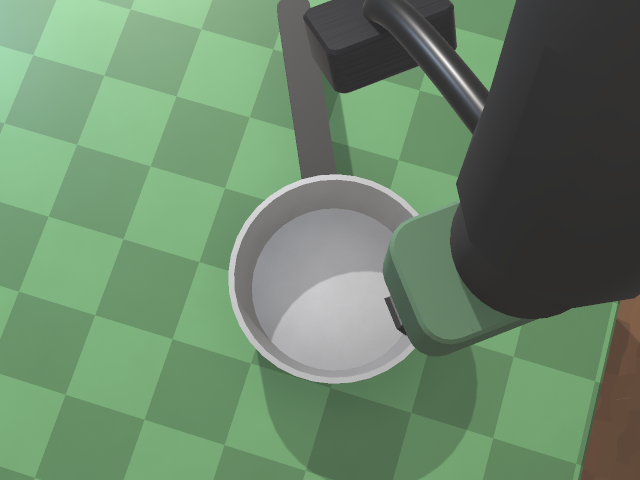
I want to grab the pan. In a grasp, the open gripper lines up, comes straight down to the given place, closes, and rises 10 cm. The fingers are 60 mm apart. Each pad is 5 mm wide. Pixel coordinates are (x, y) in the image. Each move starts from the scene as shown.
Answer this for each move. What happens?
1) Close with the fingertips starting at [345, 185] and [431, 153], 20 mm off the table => A finger hits the pan on the way in.
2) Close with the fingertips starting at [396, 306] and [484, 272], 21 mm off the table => It swings in the fingers, since they grip too far from its center of mass.
